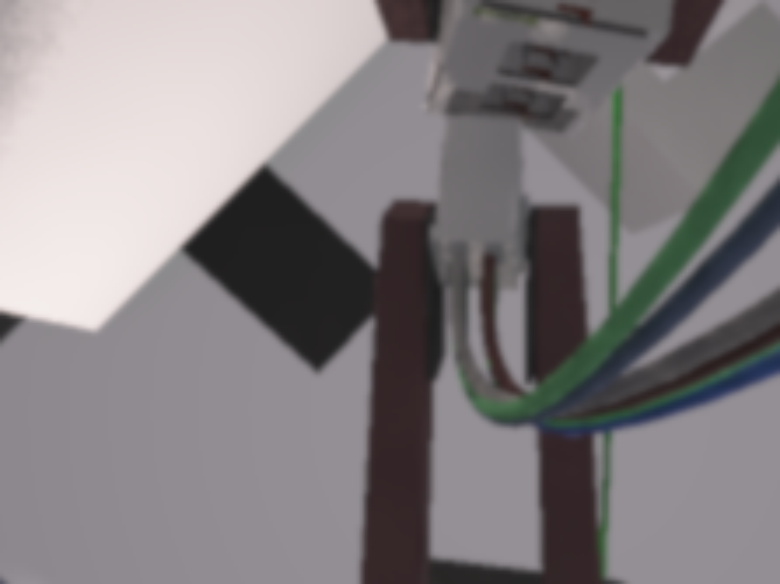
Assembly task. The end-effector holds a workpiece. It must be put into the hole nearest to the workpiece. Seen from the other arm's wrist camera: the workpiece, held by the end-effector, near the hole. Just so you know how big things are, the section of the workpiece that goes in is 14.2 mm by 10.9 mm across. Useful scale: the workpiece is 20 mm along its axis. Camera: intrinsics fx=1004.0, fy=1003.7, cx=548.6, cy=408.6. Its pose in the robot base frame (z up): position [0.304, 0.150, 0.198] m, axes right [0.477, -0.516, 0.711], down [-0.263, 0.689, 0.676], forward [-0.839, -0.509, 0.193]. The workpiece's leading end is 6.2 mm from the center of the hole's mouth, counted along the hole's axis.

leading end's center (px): (486, 141)
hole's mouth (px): (522, 101)
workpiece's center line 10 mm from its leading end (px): (481, 203)
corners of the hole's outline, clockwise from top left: (490, 81), (570, 95), (551, 120), (478, 107)
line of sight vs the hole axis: 75°
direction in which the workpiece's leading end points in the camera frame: [0.06, -0.96, 0.28]
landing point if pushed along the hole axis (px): (491, 99)
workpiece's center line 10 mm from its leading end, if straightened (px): (478, 210)
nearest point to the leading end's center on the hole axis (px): (517, 144)
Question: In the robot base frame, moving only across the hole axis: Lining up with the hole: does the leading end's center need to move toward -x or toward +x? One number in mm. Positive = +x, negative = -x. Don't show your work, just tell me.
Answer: 2.6
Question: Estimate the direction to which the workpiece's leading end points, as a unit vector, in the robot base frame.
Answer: [0.05, -0.83, -0.55]
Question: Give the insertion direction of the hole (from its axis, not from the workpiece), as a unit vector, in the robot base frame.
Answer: [0.34, -0.73, -0.59]
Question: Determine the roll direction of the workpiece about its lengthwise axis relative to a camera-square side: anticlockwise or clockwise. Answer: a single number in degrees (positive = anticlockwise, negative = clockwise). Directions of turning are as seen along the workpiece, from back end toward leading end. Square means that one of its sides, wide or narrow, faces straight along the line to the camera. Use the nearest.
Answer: 6
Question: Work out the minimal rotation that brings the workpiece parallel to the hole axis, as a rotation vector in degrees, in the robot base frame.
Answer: [5, -9, 14]
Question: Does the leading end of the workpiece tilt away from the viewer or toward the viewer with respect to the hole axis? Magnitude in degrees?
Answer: 18° away
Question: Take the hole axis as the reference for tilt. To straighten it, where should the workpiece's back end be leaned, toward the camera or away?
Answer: It should be leaned away from the camera.
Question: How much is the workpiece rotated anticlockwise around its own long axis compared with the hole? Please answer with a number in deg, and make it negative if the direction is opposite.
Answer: 12
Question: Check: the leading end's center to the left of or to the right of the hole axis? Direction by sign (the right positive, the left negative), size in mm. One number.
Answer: -4.6
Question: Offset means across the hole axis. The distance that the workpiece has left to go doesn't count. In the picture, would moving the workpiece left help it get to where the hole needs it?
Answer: No
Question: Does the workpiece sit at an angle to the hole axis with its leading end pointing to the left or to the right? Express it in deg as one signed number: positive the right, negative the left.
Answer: -2
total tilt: 18°
